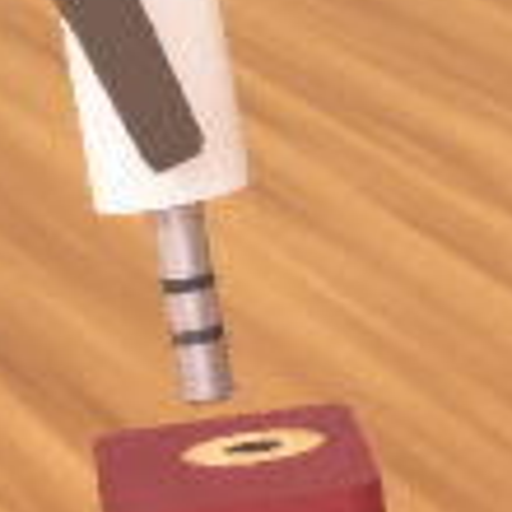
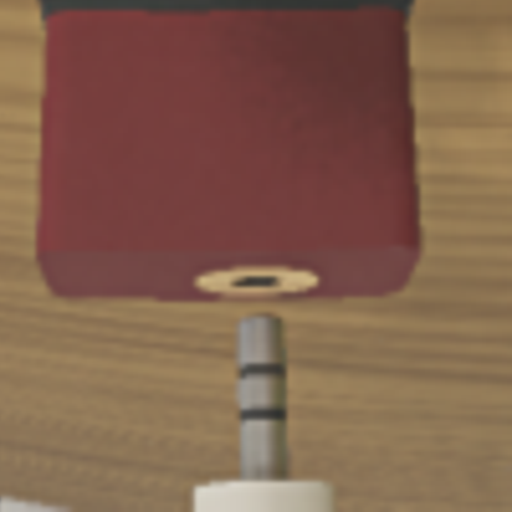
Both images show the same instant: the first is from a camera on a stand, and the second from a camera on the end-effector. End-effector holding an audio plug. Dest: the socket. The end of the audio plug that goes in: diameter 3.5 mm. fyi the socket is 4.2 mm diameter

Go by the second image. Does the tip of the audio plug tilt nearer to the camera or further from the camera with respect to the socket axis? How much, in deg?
Further, 2°
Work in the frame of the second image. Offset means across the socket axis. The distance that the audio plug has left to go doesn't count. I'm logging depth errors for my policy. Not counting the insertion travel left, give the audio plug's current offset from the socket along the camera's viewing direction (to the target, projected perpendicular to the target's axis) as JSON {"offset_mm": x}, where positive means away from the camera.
{"offset_mm": -2.4}
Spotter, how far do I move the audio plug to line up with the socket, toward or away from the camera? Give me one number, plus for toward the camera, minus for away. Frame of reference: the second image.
-2.4 mm
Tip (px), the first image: (209, 401)
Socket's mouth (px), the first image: (253, 447)
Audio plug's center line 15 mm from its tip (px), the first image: (170, 180)
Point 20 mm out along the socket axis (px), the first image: (213, 150)
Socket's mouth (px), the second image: (257, 281)
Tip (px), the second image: (261, 316)
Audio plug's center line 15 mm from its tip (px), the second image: (265, 502)
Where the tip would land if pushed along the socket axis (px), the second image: (260, 274)
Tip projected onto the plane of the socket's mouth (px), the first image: (216, 452)
